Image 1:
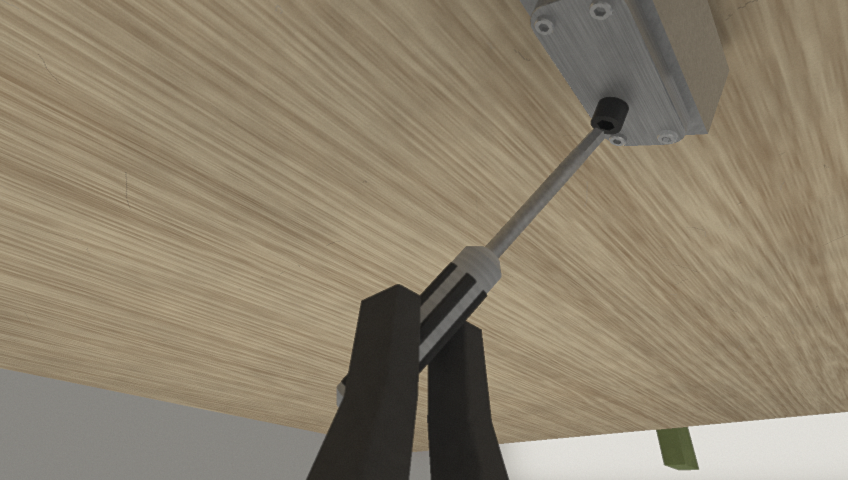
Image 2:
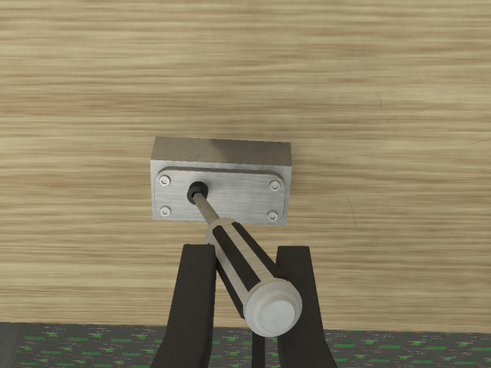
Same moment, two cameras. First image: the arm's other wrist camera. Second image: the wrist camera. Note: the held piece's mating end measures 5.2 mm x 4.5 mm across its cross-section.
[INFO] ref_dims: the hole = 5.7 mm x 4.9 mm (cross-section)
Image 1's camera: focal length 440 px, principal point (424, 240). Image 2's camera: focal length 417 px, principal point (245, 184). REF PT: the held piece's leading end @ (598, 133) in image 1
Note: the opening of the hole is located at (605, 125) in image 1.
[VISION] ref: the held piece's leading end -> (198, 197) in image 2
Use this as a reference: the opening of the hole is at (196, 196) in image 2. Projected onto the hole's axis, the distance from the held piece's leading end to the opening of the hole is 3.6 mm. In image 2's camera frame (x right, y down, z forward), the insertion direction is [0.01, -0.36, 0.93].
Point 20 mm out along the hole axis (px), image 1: (584, 179)
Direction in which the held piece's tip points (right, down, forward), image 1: [0.67, -0.70, 0.23]
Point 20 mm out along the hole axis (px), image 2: (191, 213)
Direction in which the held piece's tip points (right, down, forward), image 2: [-0.26, -0.20, 0.94]
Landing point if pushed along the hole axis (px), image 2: (198, 194)
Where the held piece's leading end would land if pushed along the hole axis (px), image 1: (602, 123)
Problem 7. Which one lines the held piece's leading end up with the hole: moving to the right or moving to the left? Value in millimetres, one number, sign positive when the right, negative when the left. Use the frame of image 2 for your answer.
-0.7
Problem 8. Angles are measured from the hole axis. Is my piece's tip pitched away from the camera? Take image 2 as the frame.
Yes.
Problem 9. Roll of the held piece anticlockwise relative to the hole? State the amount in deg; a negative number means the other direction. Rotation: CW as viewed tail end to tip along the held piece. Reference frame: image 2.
2
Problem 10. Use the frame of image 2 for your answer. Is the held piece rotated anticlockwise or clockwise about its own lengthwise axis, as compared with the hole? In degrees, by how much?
Anticlockwise, 2°
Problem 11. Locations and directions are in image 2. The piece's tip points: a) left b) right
a
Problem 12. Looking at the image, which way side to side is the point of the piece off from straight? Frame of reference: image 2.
Left
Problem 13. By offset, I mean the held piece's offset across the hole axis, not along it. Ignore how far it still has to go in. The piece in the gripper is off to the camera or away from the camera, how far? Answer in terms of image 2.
To the camera, 0.9 mm.
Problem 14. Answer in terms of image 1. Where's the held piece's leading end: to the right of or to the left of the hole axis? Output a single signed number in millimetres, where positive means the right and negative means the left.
-1.1
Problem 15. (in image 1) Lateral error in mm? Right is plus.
-1.1 mm
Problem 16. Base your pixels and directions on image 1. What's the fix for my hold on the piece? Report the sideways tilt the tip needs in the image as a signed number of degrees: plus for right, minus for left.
-17°
